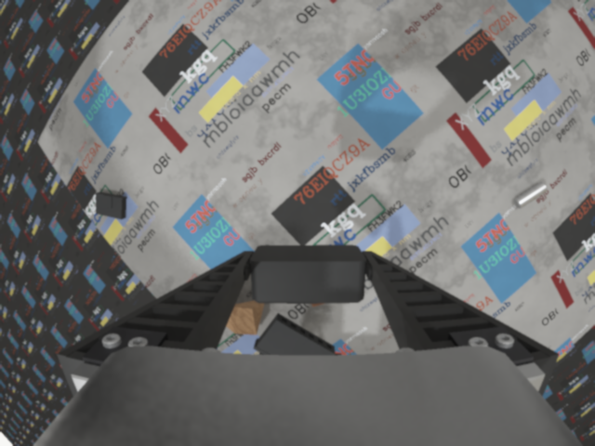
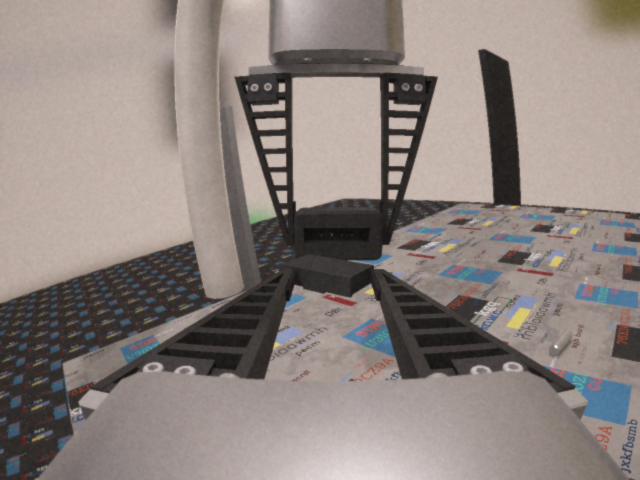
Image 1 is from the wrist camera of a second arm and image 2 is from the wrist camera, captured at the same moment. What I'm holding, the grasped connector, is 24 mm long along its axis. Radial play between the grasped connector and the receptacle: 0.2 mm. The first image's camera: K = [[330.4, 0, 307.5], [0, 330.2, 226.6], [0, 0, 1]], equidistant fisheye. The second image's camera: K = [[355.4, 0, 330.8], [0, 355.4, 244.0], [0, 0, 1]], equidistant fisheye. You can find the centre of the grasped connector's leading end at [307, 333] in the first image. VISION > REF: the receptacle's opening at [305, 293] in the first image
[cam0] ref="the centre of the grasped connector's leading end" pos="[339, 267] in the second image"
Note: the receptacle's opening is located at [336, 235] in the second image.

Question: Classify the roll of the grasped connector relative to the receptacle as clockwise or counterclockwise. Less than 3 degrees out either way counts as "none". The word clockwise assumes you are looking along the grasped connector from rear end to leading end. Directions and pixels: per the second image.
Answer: none
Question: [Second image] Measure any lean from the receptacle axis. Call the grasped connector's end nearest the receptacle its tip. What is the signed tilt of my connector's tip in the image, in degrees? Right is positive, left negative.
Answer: 35°
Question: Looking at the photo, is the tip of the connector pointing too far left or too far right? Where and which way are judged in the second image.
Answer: It's pointing too far right.
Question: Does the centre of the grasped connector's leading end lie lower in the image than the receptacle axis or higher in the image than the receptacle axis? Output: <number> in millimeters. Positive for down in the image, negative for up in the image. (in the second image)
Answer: +11.1
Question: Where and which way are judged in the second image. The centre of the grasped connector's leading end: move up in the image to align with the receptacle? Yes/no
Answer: Yes
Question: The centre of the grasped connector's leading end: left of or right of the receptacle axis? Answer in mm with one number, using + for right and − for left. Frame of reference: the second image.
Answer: +0.7
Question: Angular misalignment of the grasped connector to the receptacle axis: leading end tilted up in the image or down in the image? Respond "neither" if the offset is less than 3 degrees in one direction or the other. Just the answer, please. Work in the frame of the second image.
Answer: neither
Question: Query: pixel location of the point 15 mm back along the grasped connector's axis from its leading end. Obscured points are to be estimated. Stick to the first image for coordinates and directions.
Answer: [292, 351]
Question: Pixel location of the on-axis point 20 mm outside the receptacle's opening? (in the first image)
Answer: [305, 328]
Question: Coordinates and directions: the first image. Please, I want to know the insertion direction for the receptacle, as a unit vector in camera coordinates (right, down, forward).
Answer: [0.00, -0.98, -0.19]
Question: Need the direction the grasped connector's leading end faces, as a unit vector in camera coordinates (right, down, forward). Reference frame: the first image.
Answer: [0.57, -0.80, -0.17]
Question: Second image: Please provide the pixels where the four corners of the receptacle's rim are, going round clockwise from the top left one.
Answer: [302, 228], [370, 227], [370, 242], [303, 243]
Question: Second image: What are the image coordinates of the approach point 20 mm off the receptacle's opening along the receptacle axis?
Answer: [338, 242]
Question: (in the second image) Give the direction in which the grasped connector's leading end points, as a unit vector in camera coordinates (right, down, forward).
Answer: [0.56, -0.19, 0.81]
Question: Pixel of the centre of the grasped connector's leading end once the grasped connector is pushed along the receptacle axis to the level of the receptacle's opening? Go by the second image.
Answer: [338, 254]
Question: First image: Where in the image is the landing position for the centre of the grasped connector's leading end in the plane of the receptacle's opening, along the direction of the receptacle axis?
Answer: [307, 285]
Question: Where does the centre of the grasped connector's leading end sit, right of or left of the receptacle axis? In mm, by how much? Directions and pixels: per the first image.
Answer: Right, 0.6 mm
